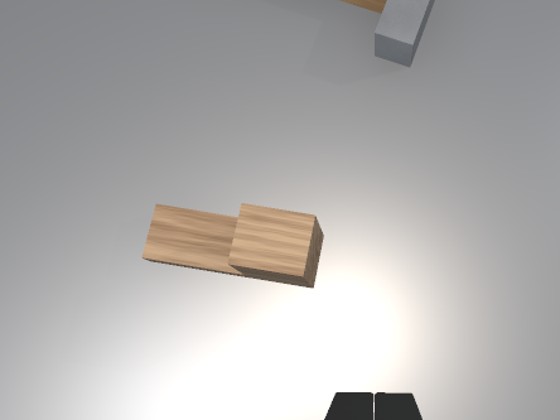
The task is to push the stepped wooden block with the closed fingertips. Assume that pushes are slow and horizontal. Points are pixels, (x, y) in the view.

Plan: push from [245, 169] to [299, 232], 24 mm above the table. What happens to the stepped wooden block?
It slides, and turns clockwise by about 30° (seen from above).
